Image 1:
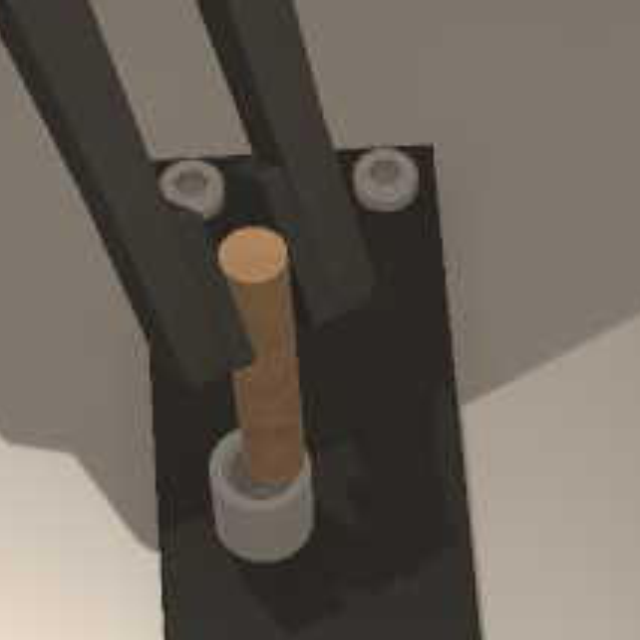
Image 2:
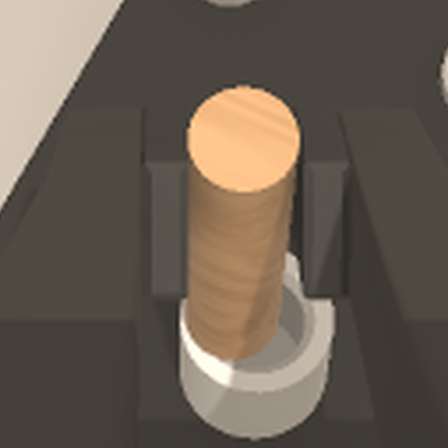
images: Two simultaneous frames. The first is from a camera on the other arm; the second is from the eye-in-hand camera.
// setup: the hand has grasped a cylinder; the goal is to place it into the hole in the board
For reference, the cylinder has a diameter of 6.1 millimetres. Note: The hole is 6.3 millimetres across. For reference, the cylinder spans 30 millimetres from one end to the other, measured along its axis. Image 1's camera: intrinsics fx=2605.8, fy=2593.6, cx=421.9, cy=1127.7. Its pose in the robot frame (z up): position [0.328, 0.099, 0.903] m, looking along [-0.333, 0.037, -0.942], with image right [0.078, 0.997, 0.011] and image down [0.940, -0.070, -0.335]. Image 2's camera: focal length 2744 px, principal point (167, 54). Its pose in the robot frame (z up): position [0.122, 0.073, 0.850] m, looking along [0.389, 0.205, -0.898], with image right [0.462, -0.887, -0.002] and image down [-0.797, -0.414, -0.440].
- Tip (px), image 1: (274, 459)
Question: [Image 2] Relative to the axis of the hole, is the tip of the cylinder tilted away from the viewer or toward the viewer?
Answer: Away
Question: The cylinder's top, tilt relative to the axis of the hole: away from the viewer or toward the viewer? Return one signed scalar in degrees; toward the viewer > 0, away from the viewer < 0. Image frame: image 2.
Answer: 2
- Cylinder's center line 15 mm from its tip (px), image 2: (237, 233)
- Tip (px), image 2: (231, 315)
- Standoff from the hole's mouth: 0.3 mm
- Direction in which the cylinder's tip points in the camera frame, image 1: [0.01, 0.36, 0.93]
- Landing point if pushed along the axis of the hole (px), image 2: (231, 316)
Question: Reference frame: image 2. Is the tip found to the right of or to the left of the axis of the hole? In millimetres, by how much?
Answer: 1.6 mm left
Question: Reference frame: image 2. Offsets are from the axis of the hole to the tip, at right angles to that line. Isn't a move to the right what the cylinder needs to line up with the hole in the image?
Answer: Yes
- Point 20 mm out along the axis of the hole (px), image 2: (266, 194)
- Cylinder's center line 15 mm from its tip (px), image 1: (264, 361)
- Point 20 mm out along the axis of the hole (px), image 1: (249, 341)
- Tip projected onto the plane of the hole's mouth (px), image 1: (274, 460)
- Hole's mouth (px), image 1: (260, 467)
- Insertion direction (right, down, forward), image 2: [0.00, 0.44, 0.90]
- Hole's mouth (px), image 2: (256, 318)
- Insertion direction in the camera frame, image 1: [-0.01, 0.34, 0.94]
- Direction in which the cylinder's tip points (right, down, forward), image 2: [0.00, 0.40, 0.91]
